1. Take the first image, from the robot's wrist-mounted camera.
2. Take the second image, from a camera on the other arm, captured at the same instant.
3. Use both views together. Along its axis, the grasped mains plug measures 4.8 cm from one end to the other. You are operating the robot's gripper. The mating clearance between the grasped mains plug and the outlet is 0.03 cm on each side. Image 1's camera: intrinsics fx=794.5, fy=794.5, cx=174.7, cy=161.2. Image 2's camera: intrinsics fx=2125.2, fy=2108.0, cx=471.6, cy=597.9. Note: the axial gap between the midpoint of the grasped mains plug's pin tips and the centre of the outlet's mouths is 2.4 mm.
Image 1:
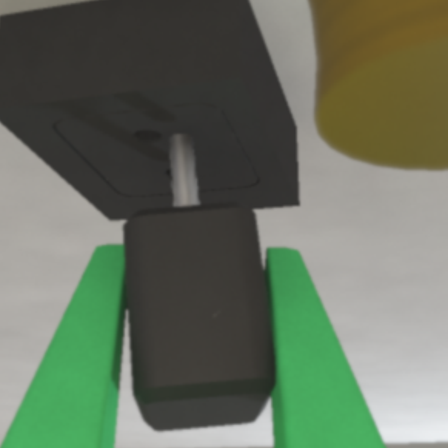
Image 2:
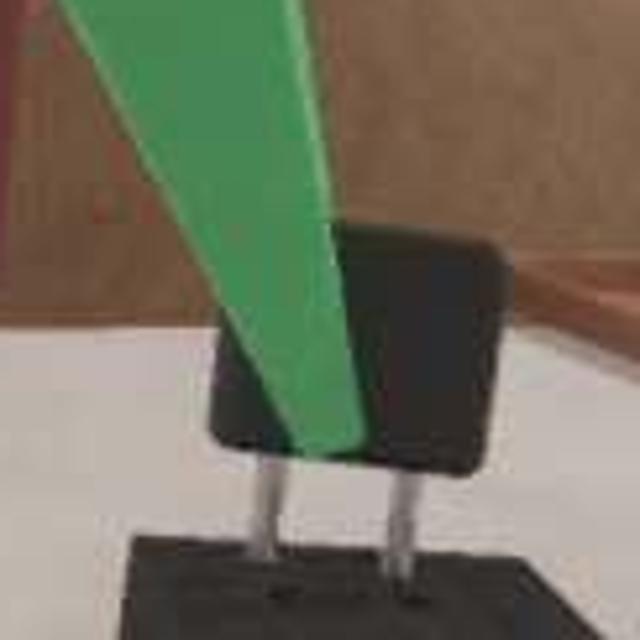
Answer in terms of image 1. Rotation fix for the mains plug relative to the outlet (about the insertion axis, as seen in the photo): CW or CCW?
CCW
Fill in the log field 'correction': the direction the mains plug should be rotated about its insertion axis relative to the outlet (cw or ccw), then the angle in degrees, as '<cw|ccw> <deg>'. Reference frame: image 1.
ccw 16
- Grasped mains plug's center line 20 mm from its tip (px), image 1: (190, 255)
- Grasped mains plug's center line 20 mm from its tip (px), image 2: (345, 431)
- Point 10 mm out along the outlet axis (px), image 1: (161, 202)
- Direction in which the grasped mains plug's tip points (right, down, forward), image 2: [-0.14, 0.96, 0.23]
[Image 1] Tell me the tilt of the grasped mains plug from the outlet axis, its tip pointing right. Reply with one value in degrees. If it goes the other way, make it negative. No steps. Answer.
-6
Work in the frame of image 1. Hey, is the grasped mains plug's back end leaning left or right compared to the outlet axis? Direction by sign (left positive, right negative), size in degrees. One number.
-6
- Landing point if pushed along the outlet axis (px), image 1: (181, 148)
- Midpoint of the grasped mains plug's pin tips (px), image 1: (181, 159)
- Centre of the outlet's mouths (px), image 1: (163, 156)
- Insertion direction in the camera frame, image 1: [0.03, -0.91, 0.40]
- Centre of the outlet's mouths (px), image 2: (353, 598)
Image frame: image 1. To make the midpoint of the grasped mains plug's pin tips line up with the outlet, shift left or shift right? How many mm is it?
3.6 mm left
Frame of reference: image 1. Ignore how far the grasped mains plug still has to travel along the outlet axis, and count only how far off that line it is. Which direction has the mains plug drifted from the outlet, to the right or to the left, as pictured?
It has drifted to the right.
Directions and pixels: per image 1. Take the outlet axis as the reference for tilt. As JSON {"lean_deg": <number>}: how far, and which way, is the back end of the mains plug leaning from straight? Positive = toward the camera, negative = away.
{"lean_deg": 2}
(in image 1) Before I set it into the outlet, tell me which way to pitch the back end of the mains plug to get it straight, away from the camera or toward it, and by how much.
Away from the camera by 2°
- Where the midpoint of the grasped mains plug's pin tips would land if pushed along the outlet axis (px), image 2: (325, 585)
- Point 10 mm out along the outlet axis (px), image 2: (365, 532)
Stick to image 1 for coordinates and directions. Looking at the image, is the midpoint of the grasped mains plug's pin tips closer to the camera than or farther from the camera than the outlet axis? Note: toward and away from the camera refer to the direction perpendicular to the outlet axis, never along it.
Closer
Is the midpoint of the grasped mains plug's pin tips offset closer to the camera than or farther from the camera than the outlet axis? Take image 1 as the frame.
Closer
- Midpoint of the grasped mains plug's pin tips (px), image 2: (328, 570)
